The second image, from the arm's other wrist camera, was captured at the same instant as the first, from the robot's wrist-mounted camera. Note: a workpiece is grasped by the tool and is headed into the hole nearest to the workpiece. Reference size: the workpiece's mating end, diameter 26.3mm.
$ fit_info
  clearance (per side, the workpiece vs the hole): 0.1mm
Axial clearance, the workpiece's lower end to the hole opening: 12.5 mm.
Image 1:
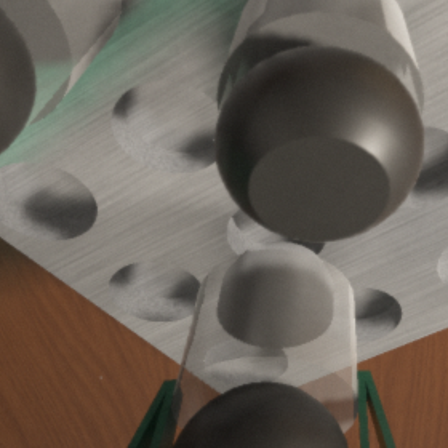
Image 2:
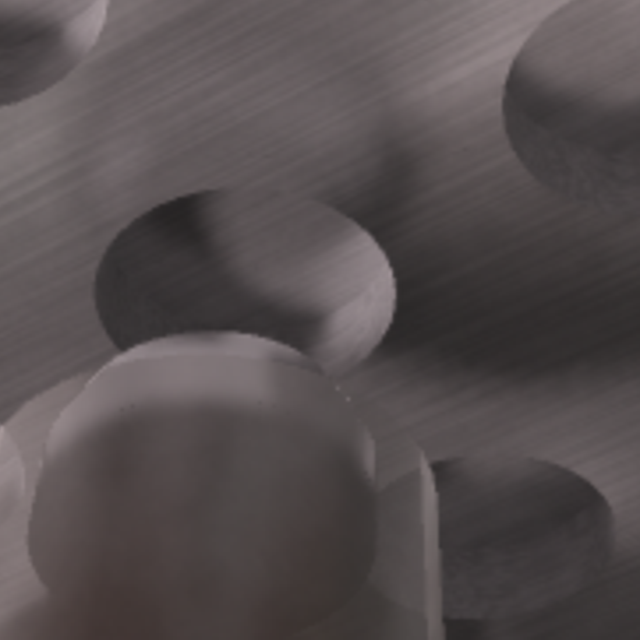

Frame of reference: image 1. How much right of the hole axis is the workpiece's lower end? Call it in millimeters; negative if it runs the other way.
+1.6
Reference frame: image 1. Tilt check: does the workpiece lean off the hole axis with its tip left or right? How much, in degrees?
0°
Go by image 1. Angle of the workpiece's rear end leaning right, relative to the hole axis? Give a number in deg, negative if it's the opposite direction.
0
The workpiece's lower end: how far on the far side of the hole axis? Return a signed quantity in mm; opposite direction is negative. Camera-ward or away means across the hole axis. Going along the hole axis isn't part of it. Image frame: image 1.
-1.1
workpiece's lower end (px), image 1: (279, 272)
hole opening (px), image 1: (277, 235)
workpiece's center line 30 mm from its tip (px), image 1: (267, 403)
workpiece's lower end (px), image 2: (214, 424)
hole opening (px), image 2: (245, 297)
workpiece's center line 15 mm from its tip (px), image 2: (198, 596)
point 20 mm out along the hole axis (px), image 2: (228, 497)
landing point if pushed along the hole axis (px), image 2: (226, 305)
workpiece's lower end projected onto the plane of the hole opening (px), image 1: (283, 232)
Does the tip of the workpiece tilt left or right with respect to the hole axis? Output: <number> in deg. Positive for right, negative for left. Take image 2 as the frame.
0
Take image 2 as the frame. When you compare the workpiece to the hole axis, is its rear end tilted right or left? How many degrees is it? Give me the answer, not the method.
0°
